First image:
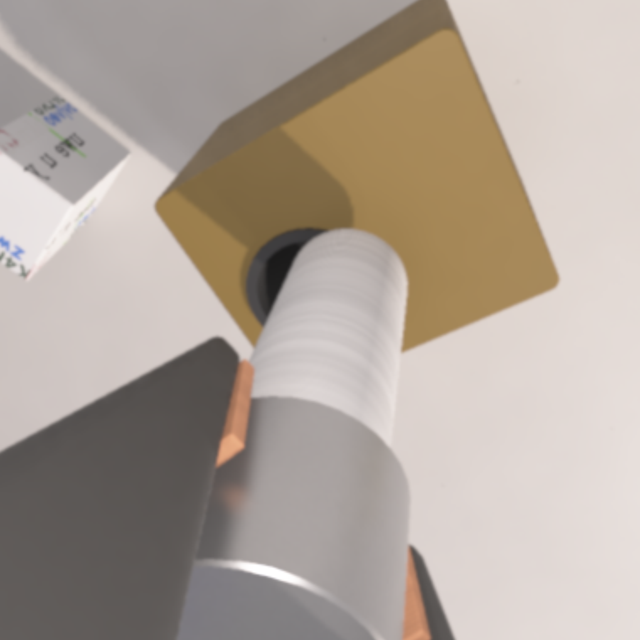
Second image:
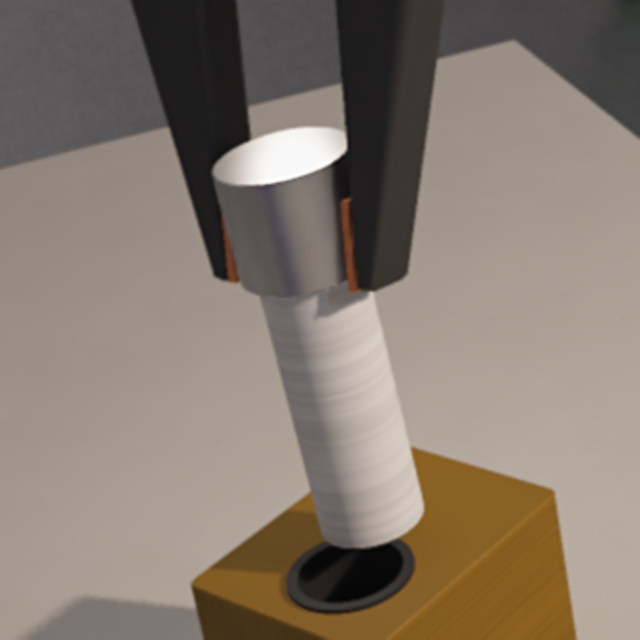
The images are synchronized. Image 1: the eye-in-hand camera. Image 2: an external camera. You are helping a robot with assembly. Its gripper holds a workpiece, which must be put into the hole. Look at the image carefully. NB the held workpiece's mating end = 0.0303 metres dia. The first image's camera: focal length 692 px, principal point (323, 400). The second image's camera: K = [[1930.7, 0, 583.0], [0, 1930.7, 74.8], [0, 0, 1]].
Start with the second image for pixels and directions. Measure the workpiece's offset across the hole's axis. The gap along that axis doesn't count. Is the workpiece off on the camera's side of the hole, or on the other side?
the other side
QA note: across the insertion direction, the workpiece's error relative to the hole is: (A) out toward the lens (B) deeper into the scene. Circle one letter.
B
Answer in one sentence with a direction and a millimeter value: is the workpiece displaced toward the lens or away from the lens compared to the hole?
It is displaced 9.5 mm away from the lens.
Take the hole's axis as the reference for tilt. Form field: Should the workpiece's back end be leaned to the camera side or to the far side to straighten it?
The back end should be leaned 2° to the camera side.
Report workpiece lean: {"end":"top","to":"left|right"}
{"end":"top","to":"left"}
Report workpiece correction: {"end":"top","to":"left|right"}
{"end":"top","to":"right"}
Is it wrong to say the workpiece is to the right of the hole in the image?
No
